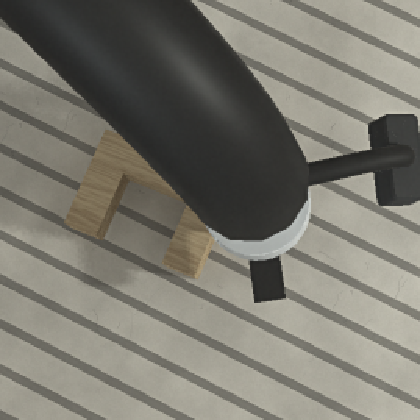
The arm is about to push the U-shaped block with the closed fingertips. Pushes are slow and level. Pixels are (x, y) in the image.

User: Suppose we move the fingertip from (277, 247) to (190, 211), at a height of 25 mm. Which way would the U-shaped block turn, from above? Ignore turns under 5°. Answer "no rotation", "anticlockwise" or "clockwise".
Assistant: no rotation
